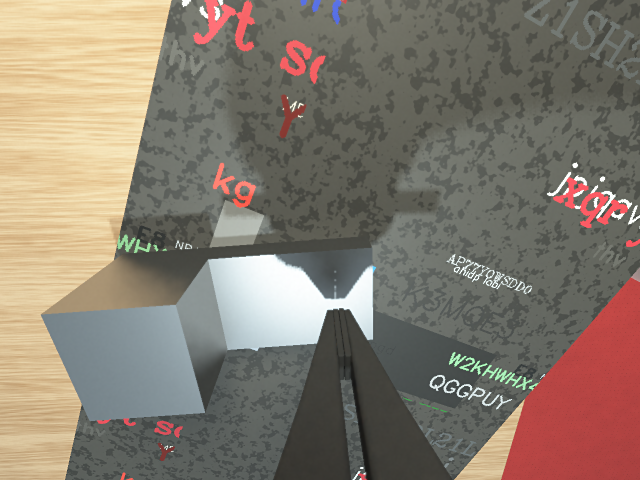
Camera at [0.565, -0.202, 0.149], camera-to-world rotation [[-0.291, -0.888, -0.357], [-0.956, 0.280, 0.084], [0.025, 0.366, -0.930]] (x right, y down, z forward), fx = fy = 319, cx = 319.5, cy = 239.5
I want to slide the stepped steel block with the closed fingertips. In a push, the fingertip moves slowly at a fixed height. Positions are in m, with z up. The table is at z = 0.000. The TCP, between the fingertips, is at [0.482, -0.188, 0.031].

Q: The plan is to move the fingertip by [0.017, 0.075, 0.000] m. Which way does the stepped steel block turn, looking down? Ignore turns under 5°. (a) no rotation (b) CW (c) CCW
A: a
